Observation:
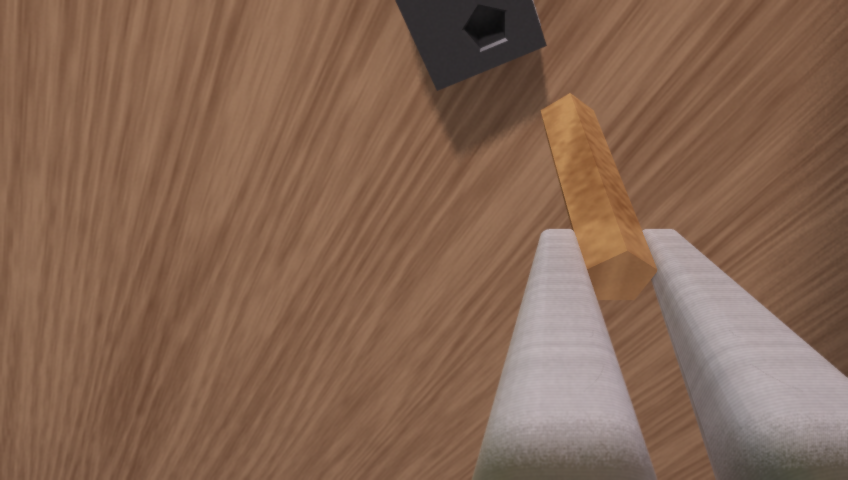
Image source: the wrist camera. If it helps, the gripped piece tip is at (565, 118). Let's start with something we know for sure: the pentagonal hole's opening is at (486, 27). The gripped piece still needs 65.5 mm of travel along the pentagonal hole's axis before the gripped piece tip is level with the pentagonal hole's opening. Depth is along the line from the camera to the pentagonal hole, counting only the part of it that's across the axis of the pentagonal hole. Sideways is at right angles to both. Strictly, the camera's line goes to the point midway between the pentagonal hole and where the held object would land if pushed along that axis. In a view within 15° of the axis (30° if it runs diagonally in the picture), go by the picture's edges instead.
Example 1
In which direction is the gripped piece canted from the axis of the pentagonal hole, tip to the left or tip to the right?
right
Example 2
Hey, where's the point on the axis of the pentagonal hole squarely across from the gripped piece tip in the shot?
(515, 128)
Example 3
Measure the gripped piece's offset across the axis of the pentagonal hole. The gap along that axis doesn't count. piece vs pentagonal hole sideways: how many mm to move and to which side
12.5 mm, left
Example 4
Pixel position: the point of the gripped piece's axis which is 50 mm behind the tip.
(610, 251)
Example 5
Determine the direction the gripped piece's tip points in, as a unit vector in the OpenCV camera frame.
[0.00, -0.66, 0.75]
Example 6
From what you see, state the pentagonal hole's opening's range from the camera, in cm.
22.1 cm
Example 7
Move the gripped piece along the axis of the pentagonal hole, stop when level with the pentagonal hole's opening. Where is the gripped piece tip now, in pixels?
(524, 19)
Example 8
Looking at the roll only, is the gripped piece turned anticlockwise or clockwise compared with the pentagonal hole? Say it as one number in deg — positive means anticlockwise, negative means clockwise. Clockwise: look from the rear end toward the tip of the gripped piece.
-23
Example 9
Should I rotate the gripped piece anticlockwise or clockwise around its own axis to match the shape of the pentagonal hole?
anticlockwise
